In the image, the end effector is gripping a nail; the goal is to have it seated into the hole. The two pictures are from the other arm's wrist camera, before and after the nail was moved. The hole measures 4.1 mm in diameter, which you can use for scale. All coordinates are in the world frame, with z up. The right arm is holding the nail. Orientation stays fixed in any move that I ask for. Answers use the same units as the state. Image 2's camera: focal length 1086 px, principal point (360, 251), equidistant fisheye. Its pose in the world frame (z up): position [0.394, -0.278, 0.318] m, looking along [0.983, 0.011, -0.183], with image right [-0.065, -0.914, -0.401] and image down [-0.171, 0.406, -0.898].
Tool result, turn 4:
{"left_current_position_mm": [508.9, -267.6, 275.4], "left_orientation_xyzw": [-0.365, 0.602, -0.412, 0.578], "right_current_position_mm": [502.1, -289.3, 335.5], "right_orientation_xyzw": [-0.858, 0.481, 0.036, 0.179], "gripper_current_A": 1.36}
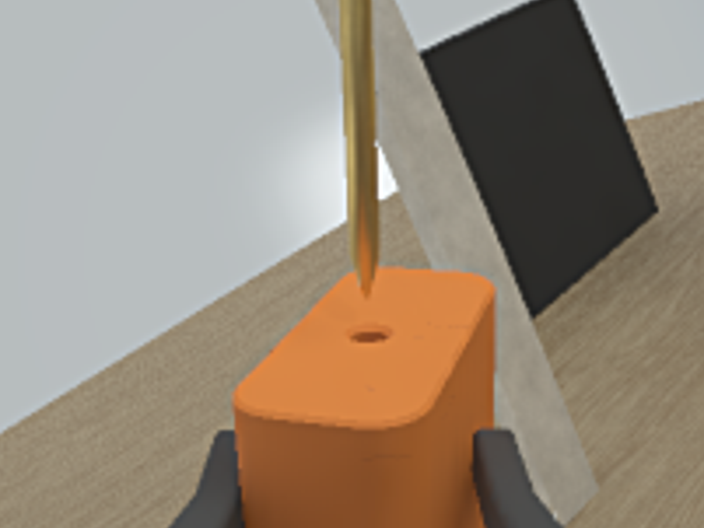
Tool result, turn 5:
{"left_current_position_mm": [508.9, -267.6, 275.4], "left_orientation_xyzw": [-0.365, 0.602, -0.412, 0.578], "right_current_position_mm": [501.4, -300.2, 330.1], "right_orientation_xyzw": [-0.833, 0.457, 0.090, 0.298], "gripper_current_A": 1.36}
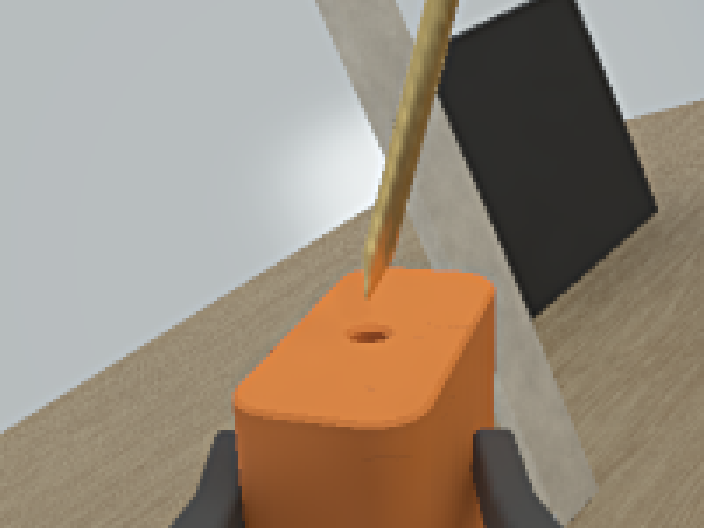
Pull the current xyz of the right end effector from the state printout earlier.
[501.4, -300.2, 330.1]
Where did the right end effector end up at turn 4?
[502.1, -289.3, 335.5]
